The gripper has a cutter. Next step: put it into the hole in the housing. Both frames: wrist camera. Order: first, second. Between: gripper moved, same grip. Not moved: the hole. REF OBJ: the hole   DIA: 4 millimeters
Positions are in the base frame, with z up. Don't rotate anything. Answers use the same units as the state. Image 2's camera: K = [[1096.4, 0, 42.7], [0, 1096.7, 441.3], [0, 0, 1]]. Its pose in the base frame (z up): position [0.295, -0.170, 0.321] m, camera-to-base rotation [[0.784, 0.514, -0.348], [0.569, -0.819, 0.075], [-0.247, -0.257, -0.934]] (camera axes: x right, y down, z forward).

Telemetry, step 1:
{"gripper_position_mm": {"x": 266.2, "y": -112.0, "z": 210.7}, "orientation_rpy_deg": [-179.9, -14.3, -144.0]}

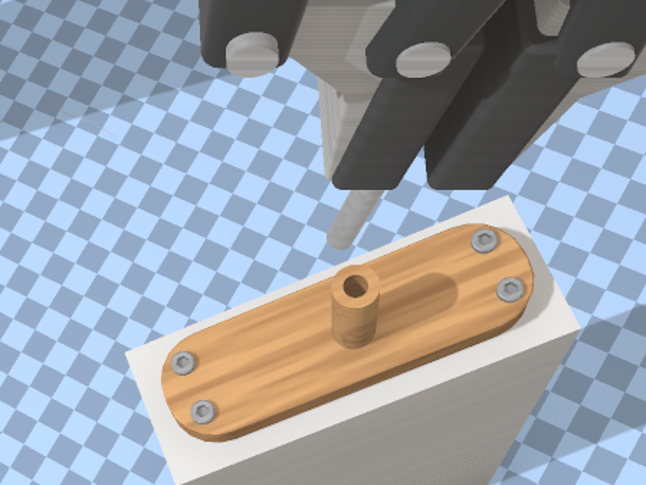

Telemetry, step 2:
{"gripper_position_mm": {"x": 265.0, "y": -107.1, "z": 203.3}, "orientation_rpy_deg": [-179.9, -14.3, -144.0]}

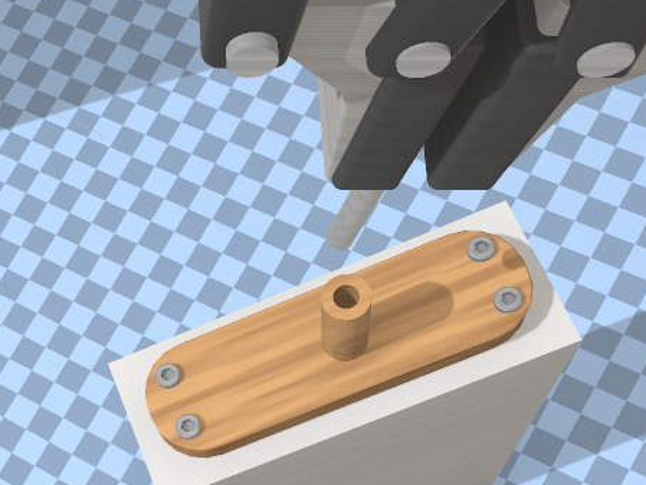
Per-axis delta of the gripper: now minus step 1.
{"x": -1.2, "y": 4.9, "z": -7.4}

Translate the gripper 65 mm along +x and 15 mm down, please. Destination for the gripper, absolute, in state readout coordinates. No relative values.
{"x": 330.0, "y": -107.1, "z": 188.3}
